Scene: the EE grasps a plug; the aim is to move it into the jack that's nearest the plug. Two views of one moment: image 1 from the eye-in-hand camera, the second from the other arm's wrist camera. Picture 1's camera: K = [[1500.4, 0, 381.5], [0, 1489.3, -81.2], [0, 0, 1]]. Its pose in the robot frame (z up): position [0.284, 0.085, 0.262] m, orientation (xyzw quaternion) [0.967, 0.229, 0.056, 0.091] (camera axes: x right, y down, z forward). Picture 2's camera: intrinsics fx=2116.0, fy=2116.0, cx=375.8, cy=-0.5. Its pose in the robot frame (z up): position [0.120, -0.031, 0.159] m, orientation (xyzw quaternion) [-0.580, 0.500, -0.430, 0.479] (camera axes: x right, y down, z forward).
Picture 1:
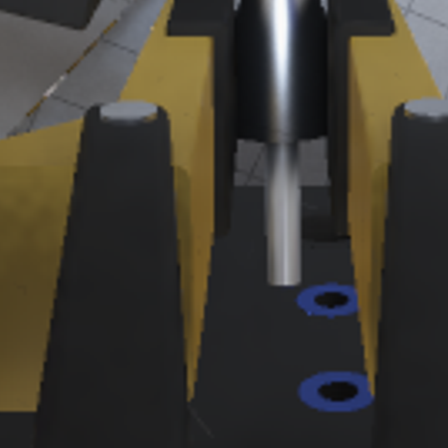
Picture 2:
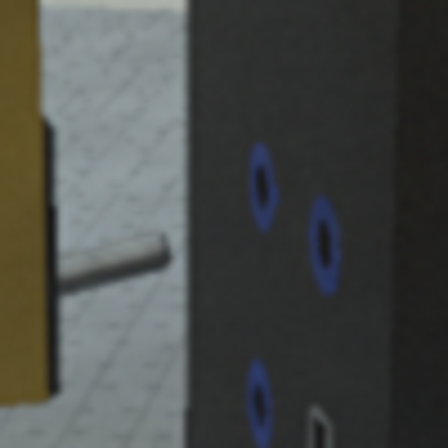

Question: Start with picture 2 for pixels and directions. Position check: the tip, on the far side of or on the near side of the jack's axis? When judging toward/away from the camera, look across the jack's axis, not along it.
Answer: near side
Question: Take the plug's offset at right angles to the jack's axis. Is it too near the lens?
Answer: Yes
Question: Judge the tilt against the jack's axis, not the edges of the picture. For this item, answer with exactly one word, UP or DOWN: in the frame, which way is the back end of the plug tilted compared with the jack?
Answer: DOWN
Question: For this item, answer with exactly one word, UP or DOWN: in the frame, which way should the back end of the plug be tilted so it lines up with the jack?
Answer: UP
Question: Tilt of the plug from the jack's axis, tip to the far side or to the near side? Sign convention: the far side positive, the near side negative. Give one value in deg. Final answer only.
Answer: -2
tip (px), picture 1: x=284, y=286
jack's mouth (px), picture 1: x=338, y=391
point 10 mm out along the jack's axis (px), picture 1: x=339, y=312
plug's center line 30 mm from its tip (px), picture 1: x=280, y=33
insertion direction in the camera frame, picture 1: [-0.01, 0.98, 0.20]
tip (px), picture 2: x=167, y=248
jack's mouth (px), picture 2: x=262, y=186
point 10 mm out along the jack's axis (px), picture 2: x=168, y=193
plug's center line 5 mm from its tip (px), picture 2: x=119, y=261
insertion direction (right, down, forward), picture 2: [0.95, -0.04, 0.32]
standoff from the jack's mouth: 1.2 cm
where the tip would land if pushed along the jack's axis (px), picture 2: x=278, y=239
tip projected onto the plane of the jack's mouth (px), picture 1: x=284, y=376
